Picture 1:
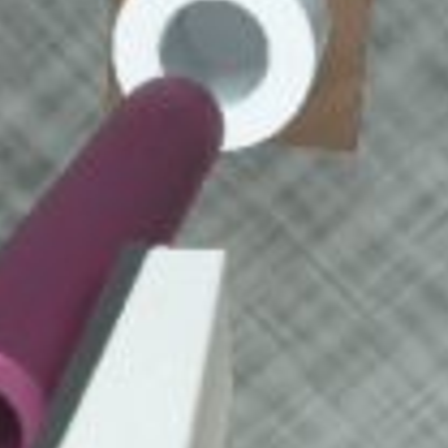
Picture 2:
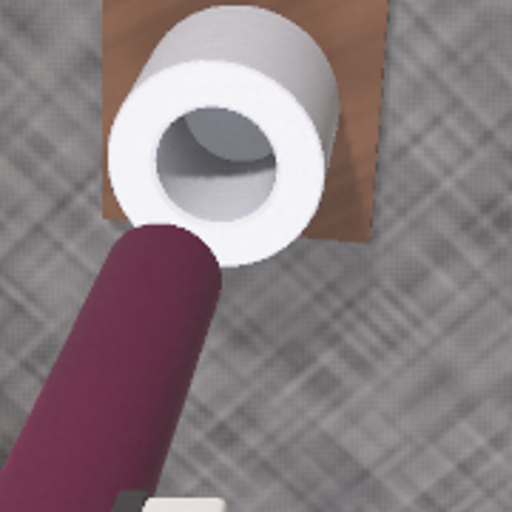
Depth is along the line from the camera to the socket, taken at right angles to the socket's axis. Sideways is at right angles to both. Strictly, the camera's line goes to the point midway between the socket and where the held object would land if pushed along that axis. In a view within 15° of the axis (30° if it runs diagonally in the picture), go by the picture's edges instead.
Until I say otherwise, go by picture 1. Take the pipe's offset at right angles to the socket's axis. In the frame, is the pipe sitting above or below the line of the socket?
Below
